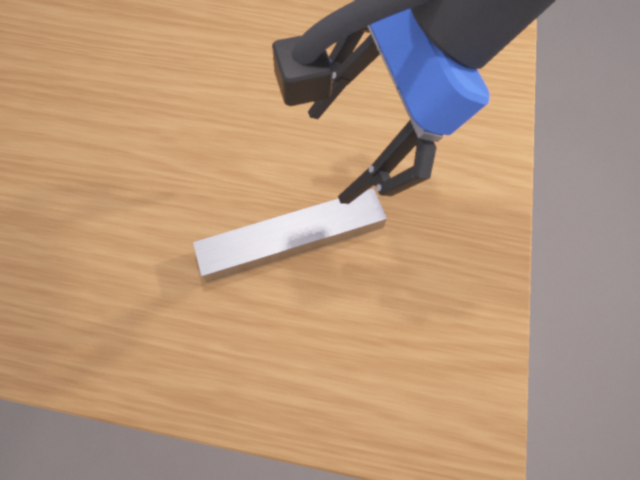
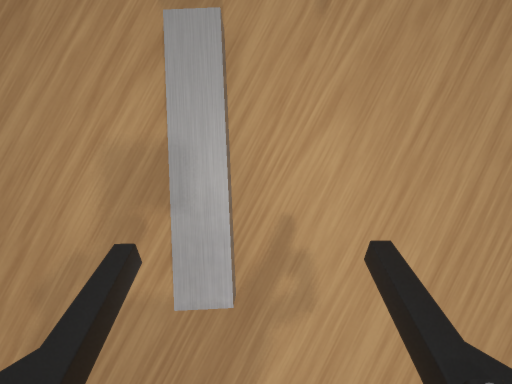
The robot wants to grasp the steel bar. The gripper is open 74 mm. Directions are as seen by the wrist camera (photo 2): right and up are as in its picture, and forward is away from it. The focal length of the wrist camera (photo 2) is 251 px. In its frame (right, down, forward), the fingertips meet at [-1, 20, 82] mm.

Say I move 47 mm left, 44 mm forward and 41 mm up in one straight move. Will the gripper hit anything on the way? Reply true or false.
false

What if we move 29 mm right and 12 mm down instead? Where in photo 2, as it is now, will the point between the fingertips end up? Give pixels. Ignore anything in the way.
[343, 290]

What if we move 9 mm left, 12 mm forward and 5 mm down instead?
[230, 257]

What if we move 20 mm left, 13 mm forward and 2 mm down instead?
[201, 248]

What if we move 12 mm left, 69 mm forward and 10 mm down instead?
[233, 241]
